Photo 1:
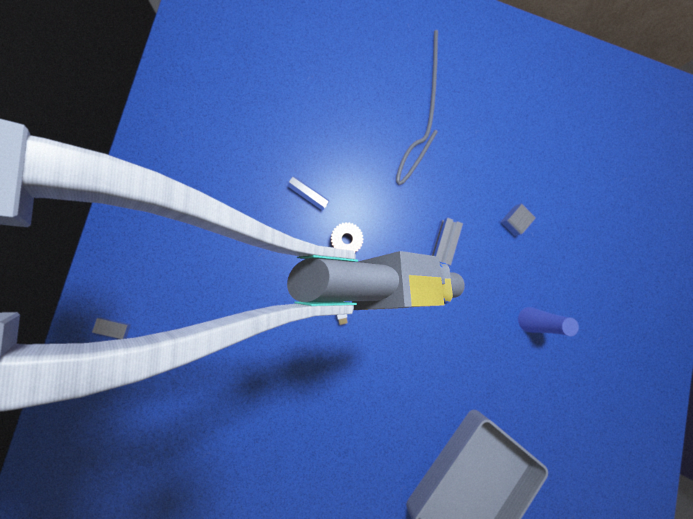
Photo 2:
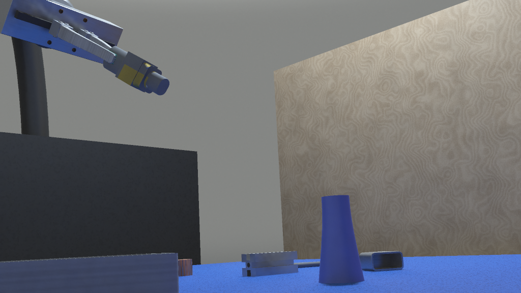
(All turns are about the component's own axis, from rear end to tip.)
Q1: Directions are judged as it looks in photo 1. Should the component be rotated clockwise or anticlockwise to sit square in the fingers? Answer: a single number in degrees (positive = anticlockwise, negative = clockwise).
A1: -8
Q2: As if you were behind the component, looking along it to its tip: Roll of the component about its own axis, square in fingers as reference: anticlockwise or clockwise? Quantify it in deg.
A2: 8° anticlockwise
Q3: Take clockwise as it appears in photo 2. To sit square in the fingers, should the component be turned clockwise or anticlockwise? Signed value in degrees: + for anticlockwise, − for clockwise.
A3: 8
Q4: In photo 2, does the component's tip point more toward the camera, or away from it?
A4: toward
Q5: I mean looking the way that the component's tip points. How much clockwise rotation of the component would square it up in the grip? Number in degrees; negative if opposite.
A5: 8
